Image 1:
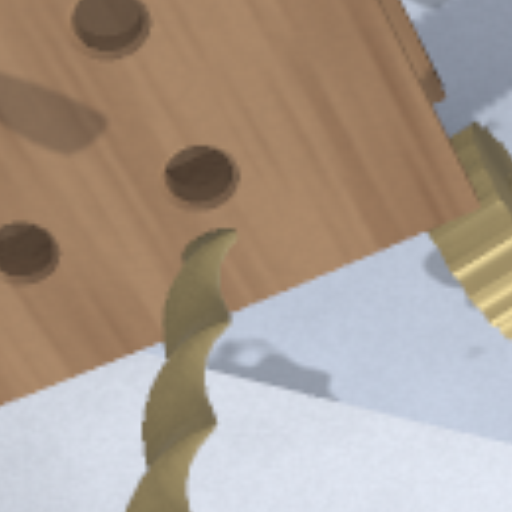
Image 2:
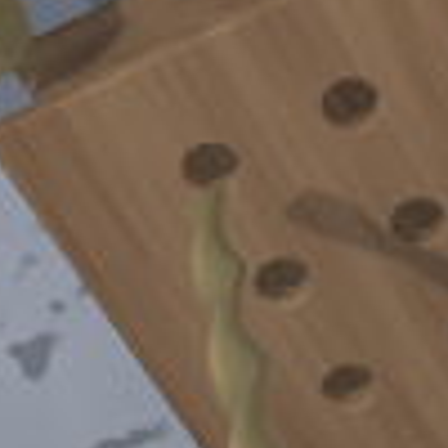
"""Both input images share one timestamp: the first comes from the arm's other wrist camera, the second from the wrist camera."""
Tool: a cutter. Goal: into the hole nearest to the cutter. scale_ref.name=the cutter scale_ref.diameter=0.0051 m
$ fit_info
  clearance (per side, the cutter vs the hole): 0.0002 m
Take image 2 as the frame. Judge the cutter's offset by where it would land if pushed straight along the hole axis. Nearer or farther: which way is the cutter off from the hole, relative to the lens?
Nearer
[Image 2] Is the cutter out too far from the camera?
No
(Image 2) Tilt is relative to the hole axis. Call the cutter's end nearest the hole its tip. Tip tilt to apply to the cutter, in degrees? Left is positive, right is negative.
-9°
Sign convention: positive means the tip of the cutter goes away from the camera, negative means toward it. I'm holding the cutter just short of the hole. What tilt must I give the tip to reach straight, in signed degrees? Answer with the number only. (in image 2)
4
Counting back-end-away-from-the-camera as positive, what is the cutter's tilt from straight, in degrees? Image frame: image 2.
4 degrees
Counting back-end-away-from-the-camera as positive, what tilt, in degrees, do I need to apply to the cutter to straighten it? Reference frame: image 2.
-4 degrees
